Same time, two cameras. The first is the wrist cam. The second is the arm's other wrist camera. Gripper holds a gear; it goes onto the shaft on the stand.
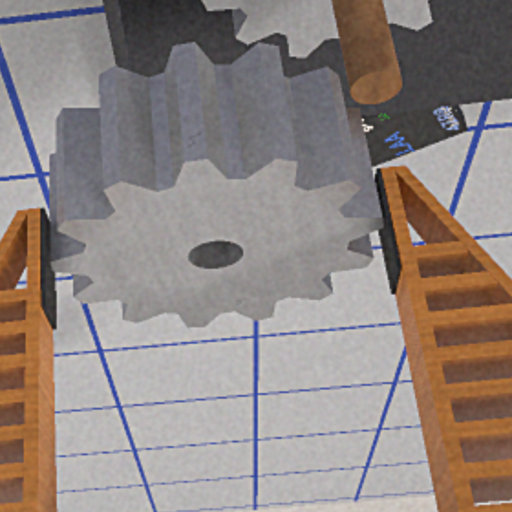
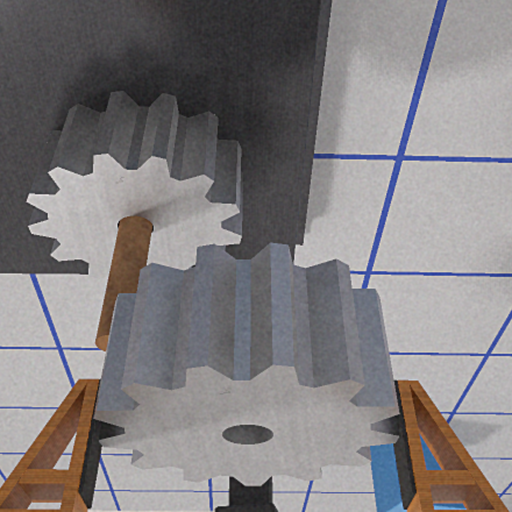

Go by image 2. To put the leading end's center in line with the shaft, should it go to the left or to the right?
left
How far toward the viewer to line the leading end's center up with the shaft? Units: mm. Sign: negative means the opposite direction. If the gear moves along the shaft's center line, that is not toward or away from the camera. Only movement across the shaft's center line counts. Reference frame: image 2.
-12
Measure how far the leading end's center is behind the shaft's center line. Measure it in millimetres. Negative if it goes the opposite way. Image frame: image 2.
-12
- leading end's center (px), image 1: (204, 148)
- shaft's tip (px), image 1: (376, 88)
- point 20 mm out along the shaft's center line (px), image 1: (403, 208)
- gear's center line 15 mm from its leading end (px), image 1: (213, 234)
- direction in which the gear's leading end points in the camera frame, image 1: [-0.05, -0.87, 0.49]
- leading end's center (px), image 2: (248, 320)
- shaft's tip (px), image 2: (114, 344)
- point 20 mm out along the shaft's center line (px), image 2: (92, 465)
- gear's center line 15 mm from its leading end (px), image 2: (247, 410)
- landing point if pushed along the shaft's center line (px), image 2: (248, 319)
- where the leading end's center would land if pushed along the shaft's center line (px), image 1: (204, 147)
